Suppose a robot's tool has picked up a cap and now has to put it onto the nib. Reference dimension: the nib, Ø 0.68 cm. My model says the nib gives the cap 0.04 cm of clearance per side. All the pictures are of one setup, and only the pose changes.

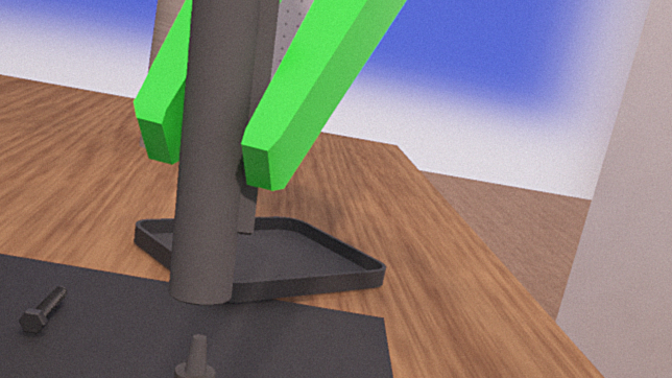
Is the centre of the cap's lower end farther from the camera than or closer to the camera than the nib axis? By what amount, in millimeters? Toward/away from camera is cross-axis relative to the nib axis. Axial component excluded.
farther, 4 mm
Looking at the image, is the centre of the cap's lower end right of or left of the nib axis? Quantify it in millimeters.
left, 1 mm
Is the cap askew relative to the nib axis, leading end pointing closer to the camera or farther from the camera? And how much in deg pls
closer, 2.0 degrees
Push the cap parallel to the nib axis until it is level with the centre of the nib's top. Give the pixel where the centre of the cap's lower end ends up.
(196, 325)

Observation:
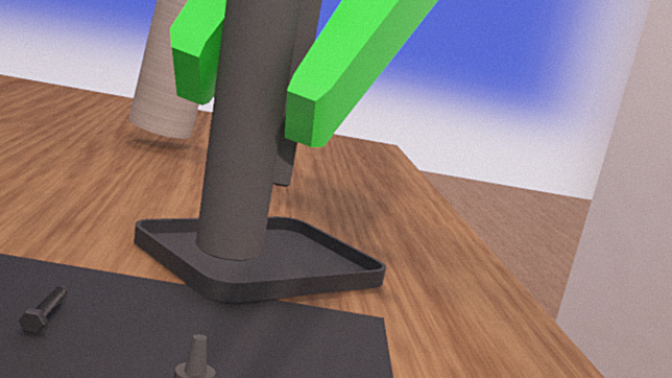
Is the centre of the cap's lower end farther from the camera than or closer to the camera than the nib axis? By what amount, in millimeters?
closer, 2 mm
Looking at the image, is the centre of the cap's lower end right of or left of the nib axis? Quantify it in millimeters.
right, 2 mm
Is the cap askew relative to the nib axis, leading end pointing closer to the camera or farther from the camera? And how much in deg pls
farther, 4.6 degrees
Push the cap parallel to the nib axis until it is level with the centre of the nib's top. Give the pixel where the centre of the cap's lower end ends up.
(215, 343)

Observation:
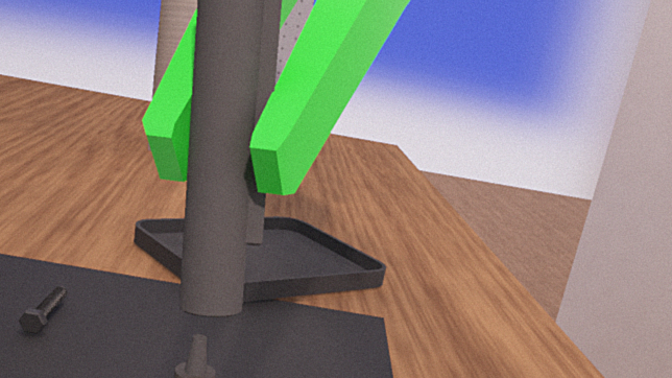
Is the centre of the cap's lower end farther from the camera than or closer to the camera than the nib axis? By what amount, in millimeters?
farther, 3 mm
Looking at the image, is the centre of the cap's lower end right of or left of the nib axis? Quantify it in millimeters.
right, 1 mm
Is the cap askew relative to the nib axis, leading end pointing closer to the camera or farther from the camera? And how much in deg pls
closer, 7.2 degrees
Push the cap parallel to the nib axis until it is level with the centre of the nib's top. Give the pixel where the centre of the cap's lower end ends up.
(207, 329)

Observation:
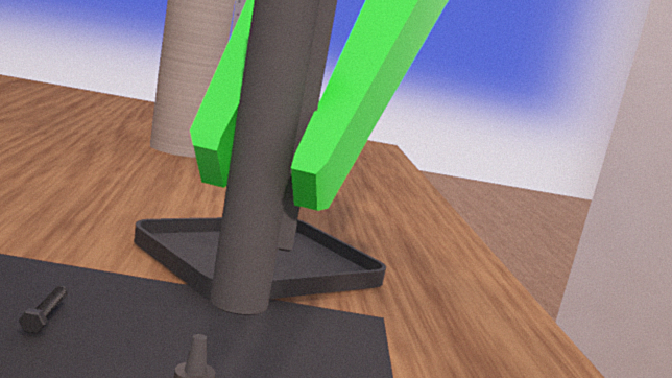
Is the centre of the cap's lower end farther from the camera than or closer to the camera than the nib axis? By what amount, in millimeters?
farther, 11 mm
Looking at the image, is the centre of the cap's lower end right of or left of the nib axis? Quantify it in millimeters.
right, 5 mm
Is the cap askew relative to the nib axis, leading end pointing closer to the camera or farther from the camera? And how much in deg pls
farther, 0.6 degrees
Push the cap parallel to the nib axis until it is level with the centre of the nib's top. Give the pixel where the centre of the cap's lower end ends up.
(237, 314)

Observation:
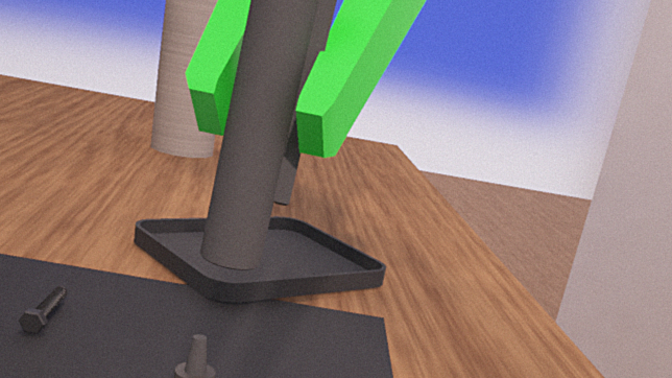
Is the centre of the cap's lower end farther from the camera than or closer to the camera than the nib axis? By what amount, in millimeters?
farther, 8 mm
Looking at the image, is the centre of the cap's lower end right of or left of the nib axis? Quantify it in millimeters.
right, 3 mm
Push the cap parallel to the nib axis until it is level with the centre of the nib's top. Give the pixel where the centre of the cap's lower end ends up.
(221, 318)

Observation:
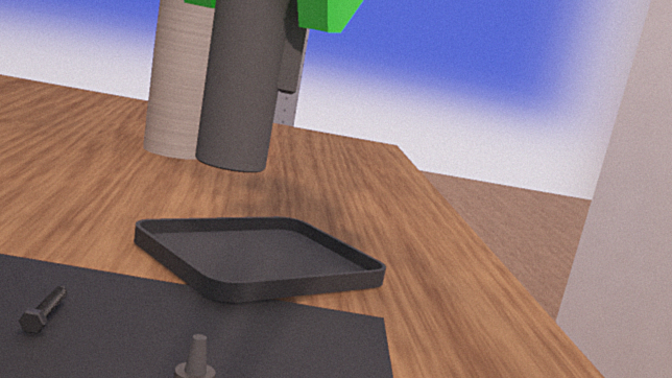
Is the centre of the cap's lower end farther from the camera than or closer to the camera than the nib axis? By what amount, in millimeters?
closer, 4 mm
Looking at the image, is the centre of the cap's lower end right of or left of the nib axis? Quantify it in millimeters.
right, 1 mm
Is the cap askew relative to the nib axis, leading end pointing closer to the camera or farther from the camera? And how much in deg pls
farther, 0.1 degrees
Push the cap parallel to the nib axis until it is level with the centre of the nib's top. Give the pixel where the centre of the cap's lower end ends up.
(205, 348)

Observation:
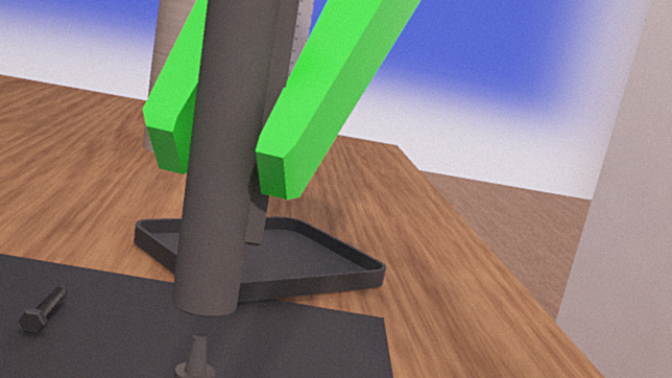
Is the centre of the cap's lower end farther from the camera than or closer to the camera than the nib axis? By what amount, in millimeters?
0 mm
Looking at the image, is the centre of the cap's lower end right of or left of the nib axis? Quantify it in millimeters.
0 mm
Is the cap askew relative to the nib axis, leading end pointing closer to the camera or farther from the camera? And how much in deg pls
0.0 degrees
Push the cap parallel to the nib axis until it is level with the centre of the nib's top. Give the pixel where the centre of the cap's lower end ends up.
(199, 337)

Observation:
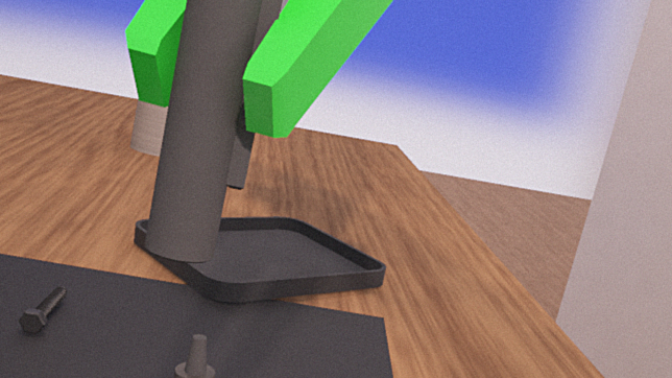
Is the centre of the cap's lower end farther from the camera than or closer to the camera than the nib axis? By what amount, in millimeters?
closer, 4 mm
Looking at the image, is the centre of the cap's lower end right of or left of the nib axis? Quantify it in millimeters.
left, 4 mm
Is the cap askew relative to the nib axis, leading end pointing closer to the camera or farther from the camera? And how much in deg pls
closer, 2.1 degrees
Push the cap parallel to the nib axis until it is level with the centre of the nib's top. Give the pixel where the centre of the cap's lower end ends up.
(168, 343)
